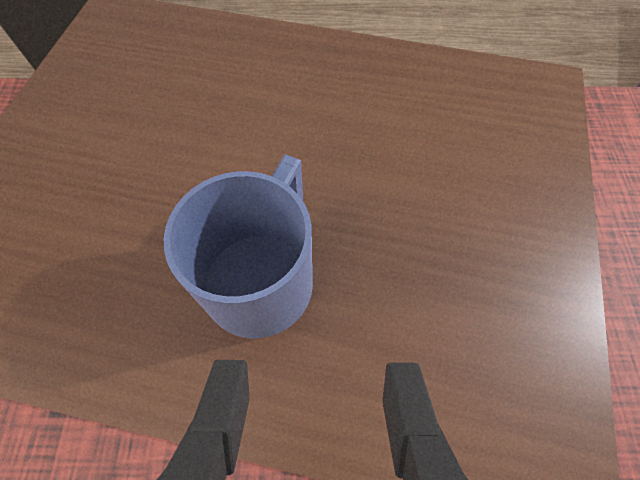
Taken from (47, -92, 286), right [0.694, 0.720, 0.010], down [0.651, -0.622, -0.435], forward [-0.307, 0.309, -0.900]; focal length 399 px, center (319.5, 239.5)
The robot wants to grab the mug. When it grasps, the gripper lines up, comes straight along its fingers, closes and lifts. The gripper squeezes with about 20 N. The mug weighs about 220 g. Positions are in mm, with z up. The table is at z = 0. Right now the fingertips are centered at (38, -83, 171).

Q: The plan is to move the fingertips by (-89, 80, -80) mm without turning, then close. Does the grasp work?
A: No
